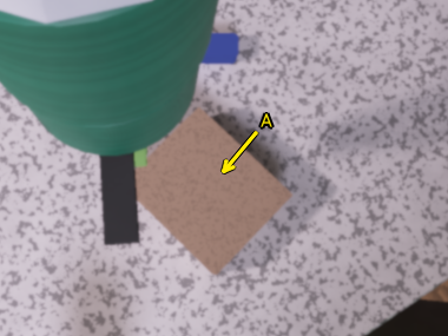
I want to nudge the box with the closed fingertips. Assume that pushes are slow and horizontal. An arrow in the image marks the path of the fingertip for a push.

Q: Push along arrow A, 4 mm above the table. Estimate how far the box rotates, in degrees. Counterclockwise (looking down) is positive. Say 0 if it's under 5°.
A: 0
